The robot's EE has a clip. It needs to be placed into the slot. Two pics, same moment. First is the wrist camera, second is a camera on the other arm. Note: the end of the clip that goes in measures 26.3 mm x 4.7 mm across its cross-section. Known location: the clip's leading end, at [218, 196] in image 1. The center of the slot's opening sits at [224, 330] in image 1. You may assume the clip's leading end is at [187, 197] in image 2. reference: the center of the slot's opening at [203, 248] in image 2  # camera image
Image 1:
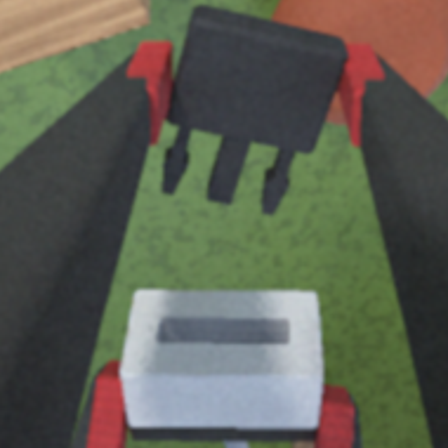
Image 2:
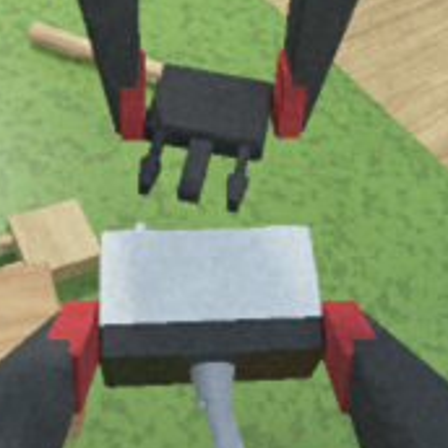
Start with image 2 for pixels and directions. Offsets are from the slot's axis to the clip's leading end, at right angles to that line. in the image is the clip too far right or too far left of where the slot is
too far left
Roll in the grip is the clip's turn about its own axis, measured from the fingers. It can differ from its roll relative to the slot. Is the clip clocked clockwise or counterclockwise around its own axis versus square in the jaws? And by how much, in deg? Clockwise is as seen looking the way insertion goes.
counterclockwise, 1°
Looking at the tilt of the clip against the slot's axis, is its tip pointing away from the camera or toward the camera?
toward
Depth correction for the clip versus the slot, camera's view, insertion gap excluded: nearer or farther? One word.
nearer
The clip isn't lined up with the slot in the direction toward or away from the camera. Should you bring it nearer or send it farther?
Nearer
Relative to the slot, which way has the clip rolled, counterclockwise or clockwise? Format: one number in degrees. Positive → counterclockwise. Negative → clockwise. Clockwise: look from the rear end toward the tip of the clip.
0
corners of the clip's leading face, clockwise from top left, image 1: [164, 176], [272, 199], [273, 216], [161, 193]
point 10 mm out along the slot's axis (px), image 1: [223, 299]
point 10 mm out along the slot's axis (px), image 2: [200, 205]
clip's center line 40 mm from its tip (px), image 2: [218, 83]
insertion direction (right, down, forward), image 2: [0.06, 0.84, -0.54]
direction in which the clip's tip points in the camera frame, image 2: [-0.19, 0.74, -0.64]
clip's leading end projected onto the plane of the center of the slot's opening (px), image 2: [192, 281]
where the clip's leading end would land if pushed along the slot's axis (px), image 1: [220, 261]
